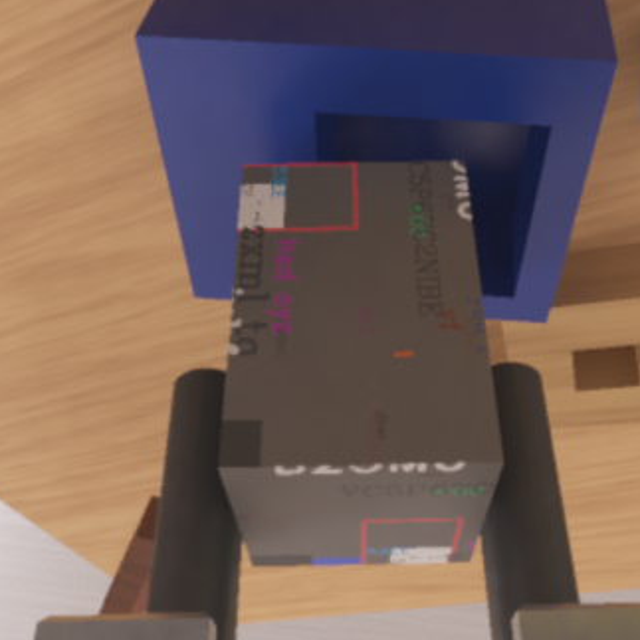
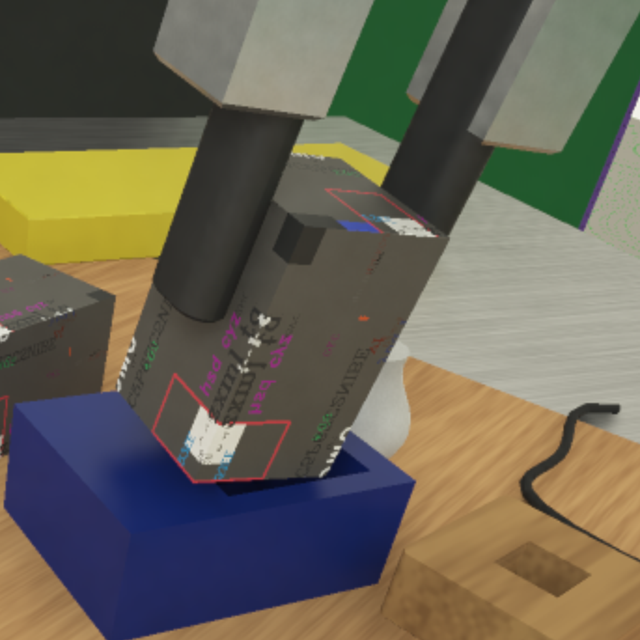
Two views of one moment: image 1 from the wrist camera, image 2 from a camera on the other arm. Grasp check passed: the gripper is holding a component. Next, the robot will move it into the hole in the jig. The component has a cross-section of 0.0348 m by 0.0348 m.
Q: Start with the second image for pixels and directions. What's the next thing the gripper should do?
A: Swing the component's rear end 9° to the left, pivoting on its tip. Shift the component 7.6 mm to the right and 9.5 mm further from the camera. Then push it straight in.
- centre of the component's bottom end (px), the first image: (354,239)
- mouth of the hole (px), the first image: (424,214)
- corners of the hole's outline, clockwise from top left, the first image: (314,112), (552,126), (514,298), (322,284)
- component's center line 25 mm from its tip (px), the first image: (357,356)
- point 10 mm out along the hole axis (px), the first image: (421,252)
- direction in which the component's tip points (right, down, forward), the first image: [-0.02, -0.85, 0.52]
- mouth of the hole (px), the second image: (252,440)
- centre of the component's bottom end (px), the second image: (218,431)
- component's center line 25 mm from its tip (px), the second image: (264,327)
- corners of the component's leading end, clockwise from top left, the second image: (114,388), (240,387), (325,476), (193,483)
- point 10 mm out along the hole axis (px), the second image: (263,400)
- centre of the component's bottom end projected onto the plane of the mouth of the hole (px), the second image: (213,453)
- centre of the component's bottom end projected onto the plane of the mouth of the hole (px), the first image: (357,220)
